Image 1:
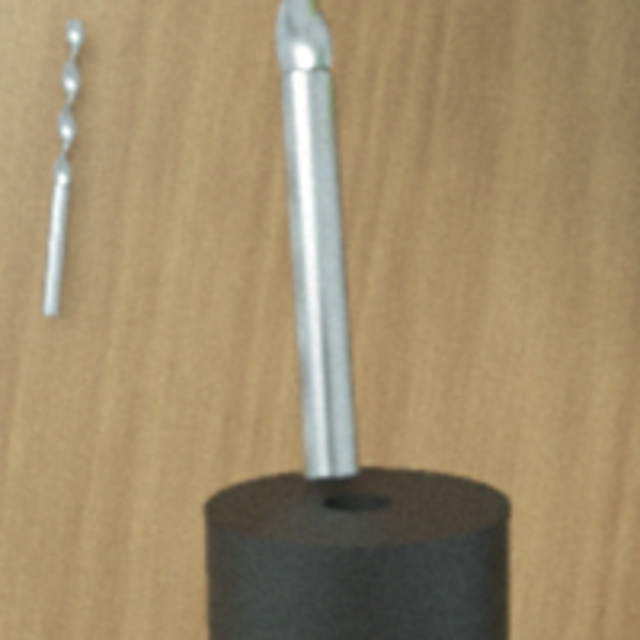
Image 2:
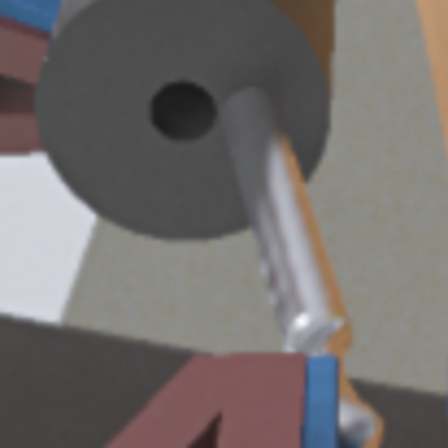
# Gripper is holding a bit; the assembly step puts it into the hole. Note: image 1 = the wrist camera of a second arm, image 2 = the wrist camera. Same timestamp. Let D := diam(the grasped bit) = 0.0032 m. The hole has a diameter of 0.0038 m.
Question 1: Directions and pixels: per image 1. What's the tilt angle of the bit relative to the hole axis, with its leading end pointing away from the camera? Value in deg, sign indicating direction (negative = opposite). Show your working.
If it were straight, the bit would be seen about 76° from end-on
It's seen about 87° from end-on
Its rear end leans 87 - 76 = 11° away from the camera, so its leading end points towards the camera
Answer: -11
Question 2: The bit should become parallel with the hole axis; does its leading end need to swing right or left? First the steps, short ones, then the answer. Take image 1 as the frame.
Leading end at [332, 480]
20 mm back along its center line: [308, 119]
If it were straight, that would be at [326, 113]
The difference has a component of 18.8 px left
At about 18.4 px/mm, that's 18.8 / 18.4 = 1.0 mm
Its rear end leans asin(1.0 / 20) = 3° that way, so its leading end points right
Answer: Left
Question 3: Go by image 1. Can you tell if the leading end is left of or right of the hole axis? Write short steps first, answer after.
Leading end at [332, 480], hole at [357, 503]
Gap along the axis ≈ 0.4 mm
Pushed straight in, it lands at [332, 487]
Its miss has a component of 25.0 px left
Scale that way ≈ 18.35 px/mm
Offset = 25.0 / 18.35 = 1.4 mm
Answer: Left
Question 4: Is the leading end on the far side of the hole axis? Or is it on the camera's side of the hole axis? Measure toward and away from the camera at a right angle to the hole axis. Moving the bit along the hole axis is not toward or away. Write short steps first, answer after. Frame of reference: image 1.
Image 1: leading end at [332, 480], hole at [357, 503]
Image 2: leading end at [249, 111], hole at [183, 111]
Let g be the gap along the axis, d the offset away from image 1's camera, and s the offset to the right in image 1
s ≈ -1.4 mm
In image 1 it looks 1.3 mm out along the axis: 0.97 g + 0.26 d = 1.3
In image 2 it looks 3.6 mm across the axis (right is positive): 0.99 d - 0.13 s = 3.6
Solving: g = 0.4 mm, d = 3.5 mm
Answer: Far side
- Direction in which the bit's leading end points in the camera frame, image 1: [0.06, 1.00, 0.00]
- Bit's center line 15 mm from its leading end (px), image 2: [293, 255]
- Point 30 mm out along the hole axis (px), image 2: [123, 443]
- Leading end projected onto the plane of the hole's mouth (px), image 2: [249, 107]
